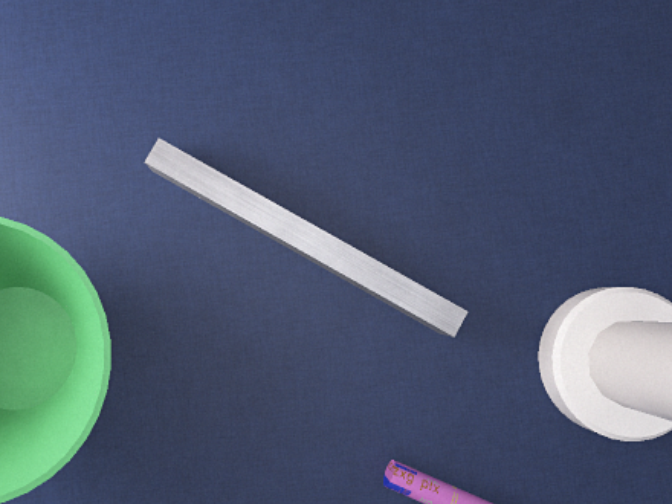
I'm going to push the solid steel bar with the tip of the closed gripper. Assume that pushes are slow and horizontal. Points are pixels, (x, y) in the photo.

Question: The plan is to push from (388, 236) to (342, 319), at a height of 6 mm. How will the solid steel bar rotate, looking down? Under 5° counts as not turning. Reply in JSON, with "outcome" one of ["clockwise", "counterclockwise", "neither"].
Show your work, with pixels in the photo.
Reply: In the photo, it goes mostly down.
The center of mass is at (302, 238).
The push's line passes right of the center of mass.
Pushing down, right of the center of mass, turns it clockwise.
Answer: {"outcome": "clockwise"}
